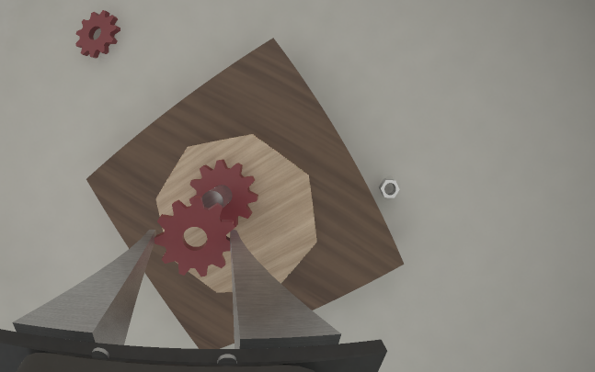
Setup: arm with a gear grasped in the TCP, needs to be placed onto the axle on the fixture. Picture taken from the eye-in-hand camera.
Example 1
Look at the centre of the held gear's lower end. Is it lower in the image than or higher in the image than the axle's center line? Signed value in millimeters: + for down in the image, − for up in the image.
17.4
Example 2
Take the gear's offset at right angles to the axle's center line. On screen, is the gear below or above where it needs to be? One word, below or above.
below
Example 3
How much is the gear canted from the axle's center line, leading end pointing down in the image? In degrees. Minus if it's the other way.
2.4
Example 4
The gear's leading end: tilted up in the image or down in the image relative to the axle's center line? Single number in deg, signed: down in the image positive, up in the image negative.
2.4
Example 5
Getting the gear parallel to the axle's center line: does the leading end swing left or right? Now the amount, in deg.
14.1° right
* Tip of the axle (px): [212, 202]
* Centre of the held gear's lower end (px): [195, 235]
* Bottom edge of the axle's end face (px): [212, 213]
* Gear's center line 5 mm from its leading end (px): [195, 237]
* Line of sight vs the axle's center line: 19.1°
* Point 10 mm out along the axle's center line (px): [207, 205]
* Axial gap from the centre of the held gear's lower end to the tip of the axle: 8.9 mm
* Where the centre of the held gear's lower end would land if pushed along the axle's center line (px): [200, 231]
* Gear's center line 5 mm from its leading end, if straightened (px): [192, 238]
